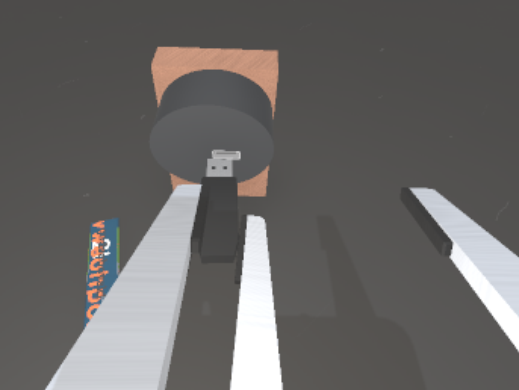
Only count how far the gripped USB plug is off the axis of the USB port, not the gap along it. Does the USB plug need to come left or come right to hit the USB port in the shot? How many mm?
Right, 3 mm
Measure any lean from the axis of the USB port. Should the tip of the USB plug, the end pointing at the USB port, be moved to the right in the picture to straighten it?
Yes
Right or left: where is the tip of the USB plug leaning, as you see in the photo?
left
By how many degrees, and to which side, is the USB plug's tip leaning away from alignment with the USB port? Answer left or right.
4 degrees, left
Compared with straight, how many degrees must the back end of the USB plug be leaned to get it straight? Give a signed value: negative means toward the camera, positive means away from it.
+5°
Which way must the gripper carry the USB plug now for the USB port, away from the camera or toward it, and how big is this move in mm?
Toward the camera, 3 mm.
